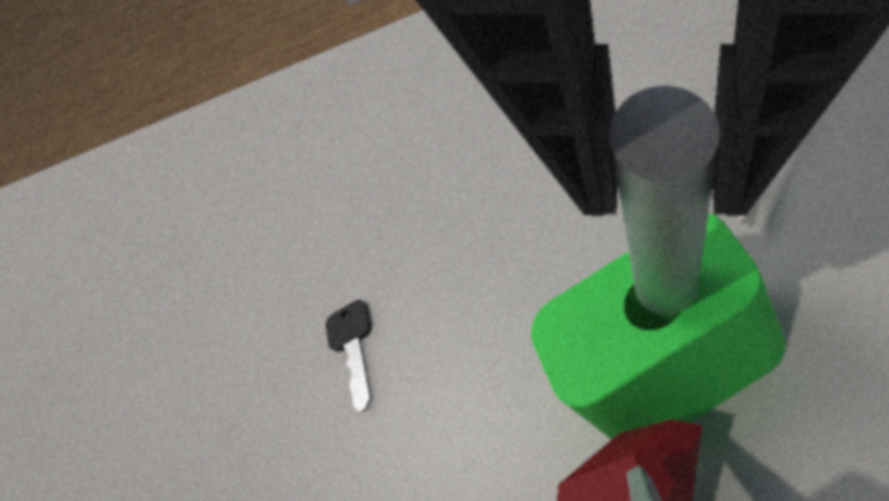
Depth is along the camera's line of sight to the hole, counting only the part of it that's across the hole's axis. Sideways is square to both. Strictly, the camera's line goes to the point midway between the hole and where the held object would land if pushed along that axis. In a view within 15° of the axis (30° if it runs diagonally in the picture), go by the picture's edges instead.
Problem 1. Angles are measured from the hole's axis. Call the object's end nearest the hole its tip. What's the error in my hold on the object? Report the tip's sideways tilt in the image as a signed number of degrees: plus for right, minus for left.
-8°
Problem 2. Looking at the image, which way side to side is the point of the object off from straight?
Left
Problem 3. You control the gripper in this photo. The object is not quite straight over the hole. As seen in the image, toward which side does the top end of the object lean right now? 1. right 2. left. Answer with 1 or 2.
1
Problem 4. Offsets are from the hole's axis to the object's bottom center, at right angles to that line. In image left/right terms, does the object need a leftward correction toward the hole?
Yes
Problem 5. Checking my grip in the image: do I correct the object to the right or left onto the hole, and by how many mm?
Left, 5.5 mm
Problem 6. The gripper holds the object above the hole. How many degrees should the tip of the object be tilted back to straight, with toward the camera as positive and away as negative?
+19°
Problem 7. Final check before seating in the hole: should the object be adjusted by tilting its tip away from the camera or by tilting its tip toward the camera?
It should be adjusted by tilting its tip 19° toward the camera.
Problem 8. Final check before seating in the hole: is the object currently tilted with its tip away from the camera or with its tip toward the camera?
It is tilted with its tip 19° away from the camera.
